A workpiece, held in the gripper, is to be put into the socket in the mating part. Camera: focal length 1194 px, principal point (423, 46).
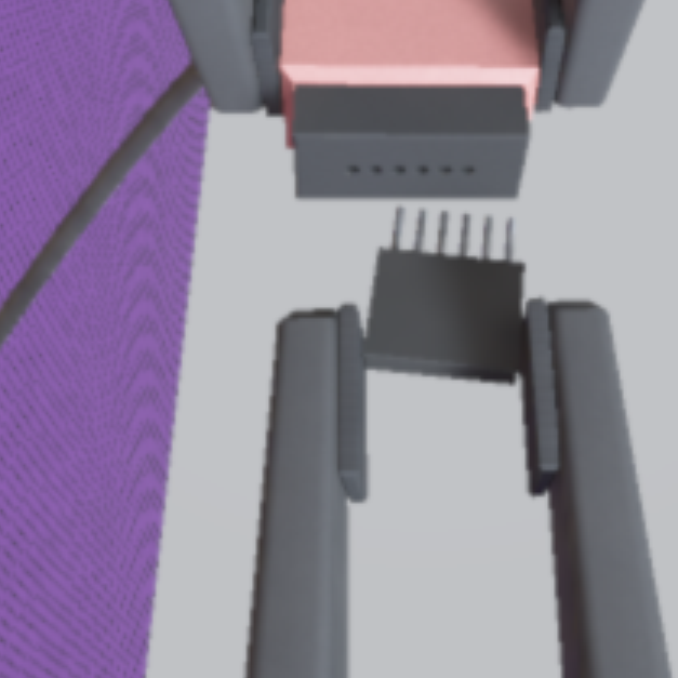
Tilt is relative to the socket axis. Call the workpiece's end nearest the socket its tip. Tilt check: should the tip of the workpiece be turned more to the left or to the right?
left

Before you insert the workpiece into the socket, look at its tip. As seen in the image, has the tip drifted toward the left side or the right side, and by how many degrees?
The right side, 8 degrees

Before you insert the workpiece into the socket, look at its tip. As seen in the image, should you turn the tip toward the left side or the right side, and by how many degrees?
The left side, 8 degrees

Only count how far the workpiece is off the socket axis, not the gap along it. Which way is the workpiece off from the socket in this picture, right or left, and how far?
Right, 5 mm

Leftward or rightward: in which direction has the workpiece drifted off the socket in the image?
Rightward

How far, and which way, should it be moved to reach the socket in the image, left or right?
5 mm left

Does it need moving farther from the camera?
No.

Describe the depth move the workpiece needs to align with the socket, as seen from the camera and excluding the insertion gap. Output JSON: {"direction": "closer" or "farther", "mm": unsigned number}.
{"direction": "closer", "mm": 8}

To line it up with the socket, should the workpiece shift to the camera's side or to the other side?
the camera's side
